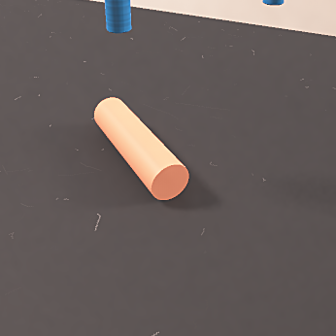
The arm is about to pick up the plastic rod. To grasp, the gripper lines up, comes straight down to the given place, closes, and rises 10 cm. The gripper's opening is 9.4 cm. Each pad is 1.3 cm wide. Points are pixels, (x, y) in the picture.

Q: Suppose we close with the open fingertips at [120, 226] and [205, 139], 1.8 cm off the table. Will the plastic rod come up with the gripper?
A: No.
